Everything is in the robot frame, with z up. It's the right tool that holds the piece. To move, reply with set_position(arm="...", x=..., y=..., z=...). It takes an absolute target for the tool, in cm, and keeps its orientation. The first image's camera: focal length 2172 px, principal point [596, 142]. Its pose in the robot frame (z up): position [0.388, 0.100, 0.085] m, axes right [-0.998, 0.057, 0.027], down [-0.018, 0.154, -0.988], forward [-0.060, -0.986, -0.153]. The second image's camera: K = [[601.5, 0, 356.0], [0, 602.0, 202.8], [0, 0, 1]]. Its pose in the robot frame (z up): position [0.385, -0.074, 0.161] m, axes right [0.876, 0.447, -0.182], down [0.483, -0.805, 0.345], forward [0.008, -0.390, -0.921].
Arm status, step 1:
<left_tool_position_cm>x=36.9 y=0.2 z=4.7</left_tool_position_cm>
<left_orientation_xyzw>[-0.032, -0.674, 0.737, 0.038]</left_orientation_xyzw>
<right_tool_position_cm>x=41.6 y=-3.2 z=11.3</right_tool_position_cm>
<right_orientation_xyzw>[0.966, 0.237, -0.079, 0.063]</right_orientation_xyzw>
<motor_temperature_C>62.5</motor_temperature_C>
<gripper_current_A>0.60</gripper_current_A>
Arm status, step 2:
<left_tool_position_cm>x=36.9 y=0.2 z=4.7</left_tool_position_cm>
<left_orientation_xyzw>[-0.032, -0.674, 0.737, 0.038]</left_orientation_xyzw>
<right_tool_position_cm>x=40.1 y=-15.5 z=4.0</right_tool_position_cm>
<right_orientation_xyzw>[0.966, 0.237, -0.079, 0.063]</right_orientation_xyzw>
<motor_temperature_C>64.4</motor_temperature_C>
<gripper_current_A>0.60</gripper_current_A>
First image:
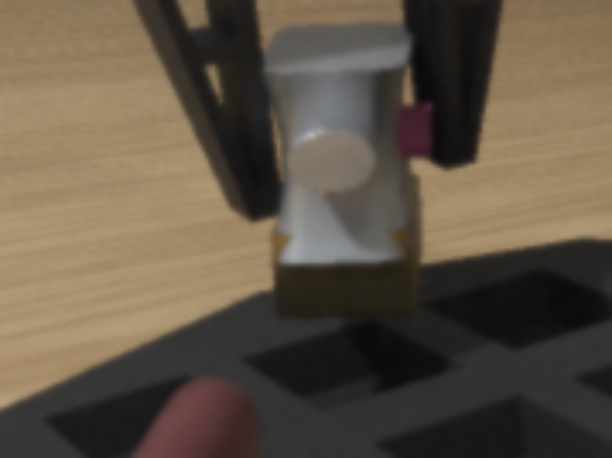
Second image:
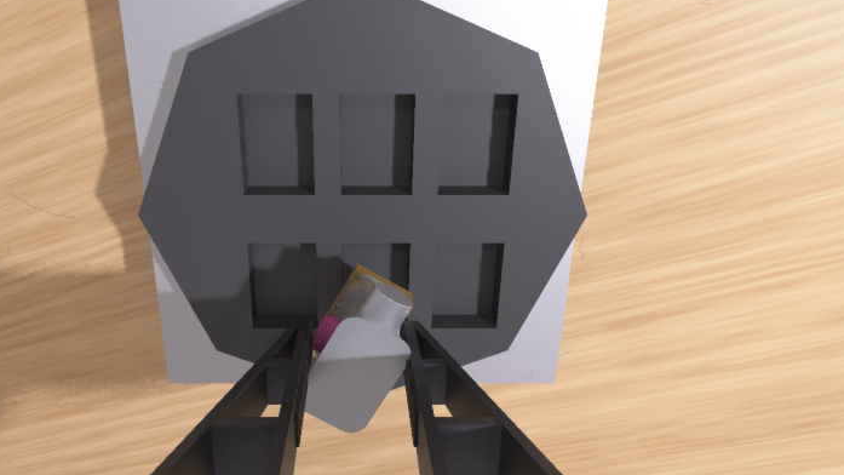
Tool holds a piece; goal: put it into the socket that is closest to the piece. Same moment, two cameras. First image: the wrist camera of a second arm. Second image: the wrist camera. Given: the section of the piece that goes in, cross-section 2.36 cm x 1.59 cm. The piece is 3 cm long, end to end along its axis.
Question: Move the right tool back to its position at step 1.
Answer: set_position(arm="right", x=41.6, y=-3.2, z=11.3)

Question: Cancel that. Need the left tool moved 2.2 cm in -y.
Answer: set_position(arm="left", x=36.9, y=-2.0, z=4.7)
